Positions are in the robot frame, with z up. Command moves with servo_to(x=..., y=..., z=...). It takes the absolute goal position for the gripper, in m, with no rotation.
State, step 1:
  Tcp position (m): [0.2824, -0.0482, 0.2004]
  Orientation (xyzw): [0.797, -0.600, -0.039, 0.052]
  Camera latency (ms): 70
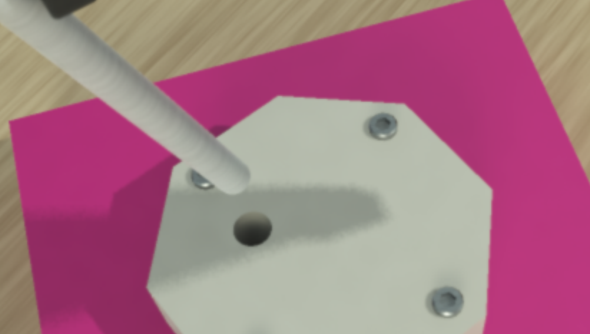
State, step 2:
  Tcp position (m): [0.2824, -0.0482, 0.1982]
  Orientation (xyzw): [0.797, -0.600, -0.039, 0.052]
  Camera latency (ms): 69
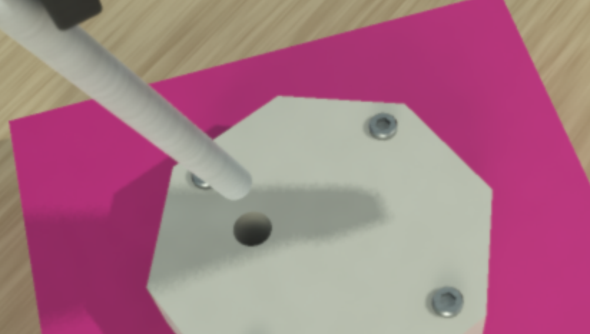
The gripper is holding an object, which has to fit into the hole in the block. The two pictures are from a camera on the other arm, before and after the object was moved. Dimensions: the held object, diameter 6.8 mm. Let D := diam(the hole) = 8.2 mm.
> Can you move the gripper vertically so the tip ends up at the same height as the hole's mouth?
servo_to(x=0.2824, y=-0.0482, z=0.1810)

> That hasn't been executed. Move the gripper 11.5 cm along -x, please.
servo_to(x=0.1674, y=-0.0482, z=0.1982)

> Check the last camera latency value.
69 ms

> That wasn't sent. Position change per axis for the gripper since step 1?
[0.0000, 0.0000, -0.0022]
